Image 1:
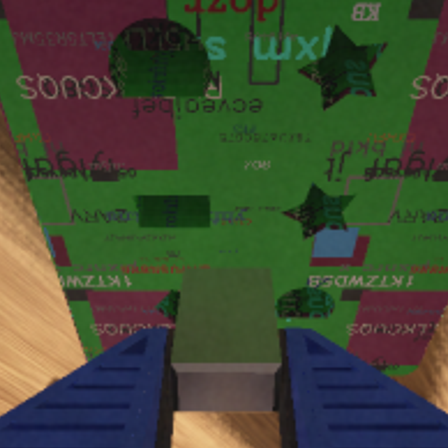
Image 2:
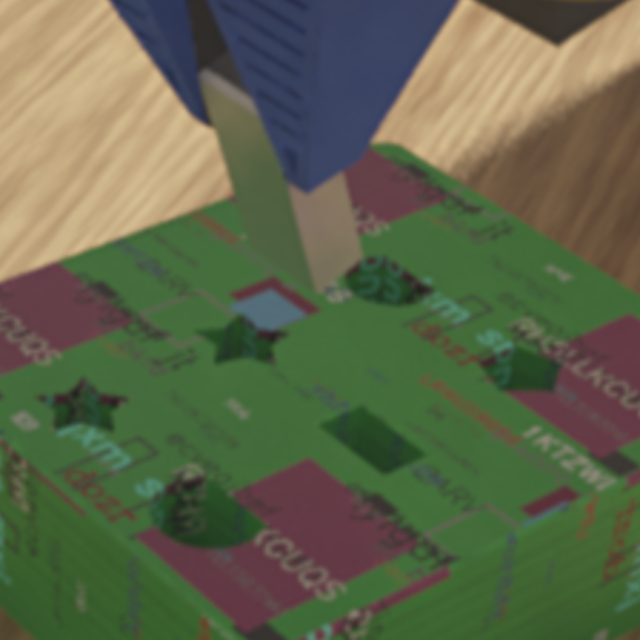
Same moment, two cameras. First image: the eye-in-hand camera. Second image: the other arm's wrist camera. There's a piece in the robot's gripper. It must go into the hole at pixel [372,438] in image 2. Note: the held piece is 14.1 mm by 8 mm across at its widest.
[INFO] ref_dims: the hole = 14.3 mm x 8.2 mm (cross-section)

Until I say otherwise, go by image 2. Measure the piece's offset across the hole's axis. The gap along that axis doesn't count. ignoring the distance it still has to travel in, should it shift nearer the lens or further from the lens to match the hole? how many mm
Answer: nearer the lens, 4 mm
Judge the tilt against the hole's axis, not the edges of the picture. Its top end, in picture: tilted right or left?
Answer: left
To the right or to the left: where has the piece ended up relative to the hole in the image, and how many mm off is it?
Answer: To the left, 12 mm
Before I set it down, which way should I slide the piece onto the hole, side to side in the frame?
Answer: Right
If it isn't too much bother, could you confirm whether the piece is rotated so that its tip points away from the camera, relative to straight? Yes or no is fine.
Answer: Yes
